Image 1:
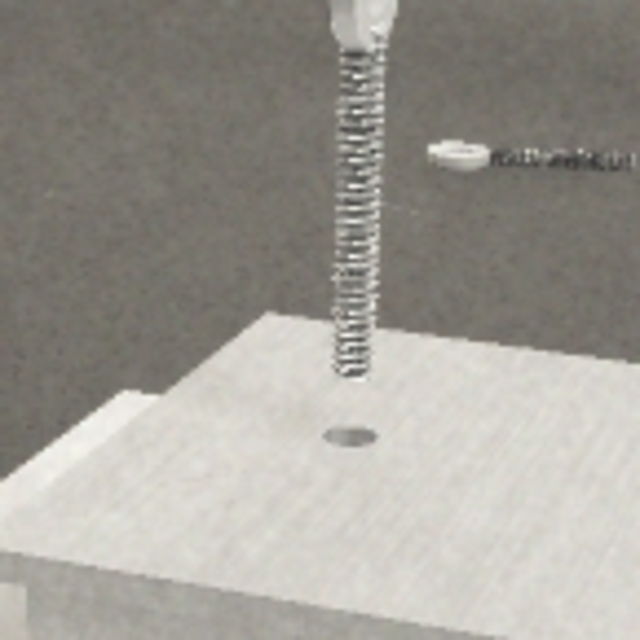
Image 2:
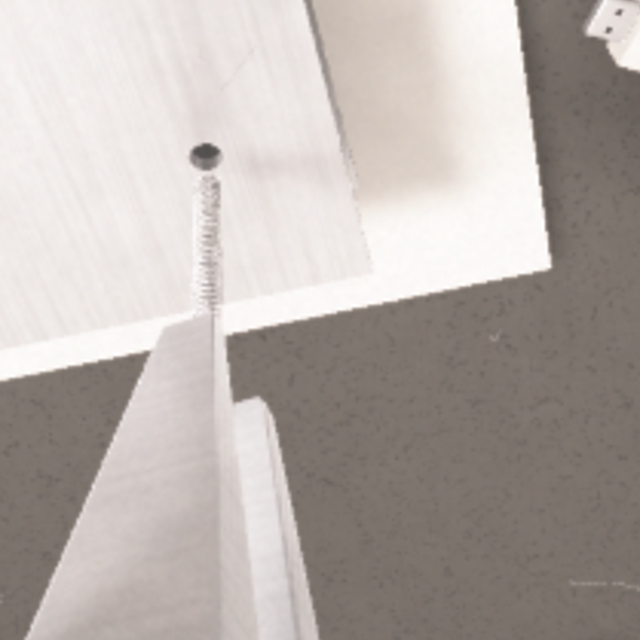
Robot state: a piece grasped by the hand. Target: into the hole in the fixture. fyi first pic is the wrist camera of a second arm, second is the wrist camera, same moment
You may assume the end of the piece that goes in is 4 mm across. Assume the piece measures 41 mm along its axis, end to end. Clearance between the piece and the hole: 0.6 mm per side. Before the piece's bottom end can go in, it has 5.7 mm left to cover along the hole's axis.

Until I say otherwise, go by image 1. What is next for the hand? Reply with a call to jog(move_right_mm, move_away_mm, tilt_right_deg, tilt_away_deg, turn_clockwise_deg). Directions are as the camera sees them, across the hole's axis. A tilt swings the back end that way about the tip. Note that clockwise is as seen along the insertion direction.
jog(-0.1, -0.5, 0, 0, 0)
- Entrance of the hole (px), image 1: (350, 436)
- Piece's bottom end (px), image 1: (353, 375)
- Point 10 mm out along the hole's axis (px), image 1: (353, 332)
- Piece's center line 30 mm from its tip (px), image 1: (363, 35)
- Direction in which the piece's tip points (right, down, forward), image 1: [-0.04, 0.88, 0.47]
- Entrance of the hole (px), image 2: (206, 157)
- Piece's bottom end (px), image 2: (207, 183)
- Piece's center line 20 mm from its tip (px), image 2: (207, 280)
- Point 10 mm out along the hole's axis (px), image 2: (205, 200)
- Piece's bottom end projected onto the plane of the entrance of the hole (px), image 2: (207, 159)
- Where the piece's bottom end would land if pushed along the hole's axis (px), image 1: (351, 434)
